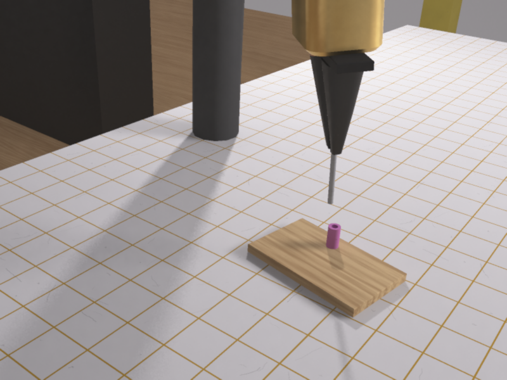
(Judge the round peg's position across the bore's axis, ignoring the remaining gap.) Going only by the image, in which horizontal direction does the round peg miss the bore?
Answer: Leftward

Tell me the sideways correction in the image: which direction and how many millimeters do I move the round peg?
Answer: Right, 5 mm

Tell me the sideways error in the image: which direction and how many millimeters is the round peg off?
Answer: Left, 5 mm

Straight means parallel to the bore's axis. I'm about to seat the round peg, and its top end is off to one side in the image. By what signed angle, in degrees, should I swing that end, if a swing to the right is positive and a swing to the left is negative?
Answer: 2°

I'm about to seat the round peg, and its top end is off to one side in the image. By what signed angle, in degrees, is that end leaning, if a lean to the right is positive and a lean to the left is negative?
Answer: -2°

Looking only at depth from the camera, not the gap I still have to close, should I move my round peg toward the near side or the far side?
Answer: Toward the far side.
